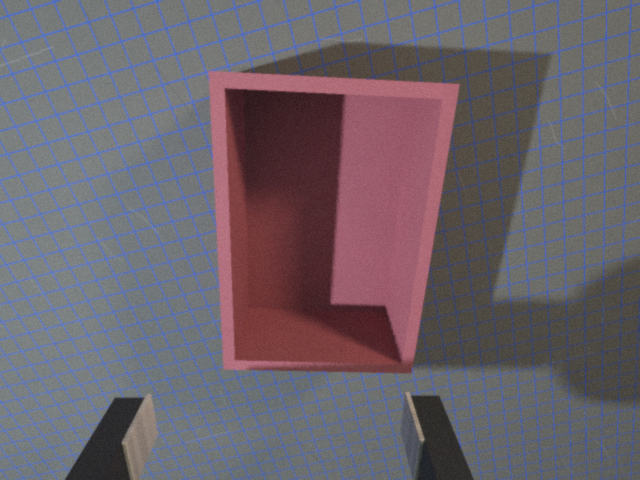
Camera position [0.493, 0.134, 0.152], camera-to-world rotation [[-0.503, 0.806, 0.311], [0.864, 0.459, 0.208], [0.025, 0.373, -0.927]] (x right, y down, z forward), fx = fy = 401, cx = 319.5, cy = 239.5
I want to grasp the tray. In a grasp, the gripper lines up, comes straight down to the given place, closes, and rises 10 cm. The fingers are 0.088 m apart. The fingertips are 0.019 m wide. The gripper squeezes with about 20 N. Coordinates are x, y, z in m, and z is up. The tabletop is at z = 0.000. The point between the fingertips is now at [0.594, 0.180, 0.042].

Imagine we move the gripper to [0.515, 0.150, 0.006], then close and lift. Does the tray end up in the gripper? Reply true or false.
true

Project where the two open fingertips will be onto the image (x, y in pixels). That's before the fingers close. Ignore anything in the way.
[193, 158] and [434, 160]

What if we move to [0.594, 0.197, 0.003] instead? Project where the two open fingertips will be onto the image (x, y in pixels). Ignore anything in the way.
[221, 360] and [413, 359]

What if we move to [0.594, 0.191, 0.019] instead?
[201, 380] and [412, 379]

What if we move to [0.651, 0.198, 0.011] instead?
[169, 456] and [352, 454]

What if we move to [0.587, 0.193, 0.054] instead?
[188, 444] and [454, 441]

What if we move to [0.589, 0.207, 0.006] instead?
[245, 366] and [440, 365]

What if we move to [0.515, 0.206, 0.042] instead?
[331, 271] and [613, 272]
